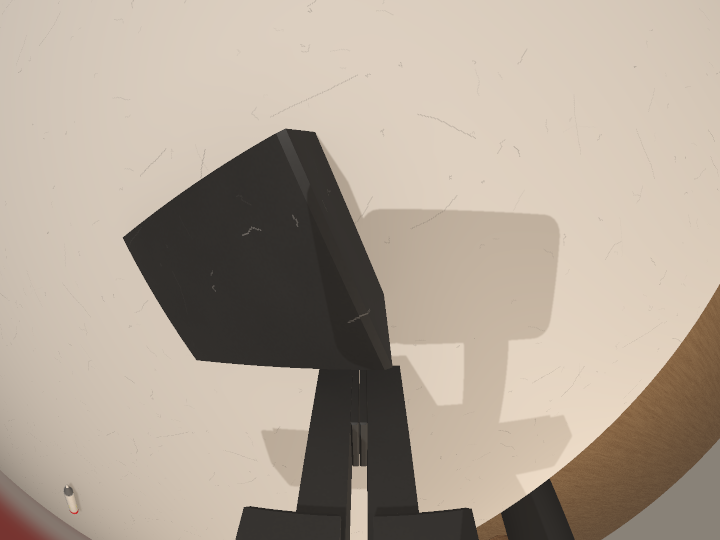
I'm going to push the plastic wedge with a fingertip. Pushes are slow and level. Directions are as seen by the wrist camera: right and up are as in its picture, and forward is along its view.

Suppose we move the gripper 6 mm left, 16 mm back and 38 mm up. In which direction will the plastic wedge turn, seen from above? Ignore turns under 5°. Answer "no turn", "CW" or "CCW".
CCW
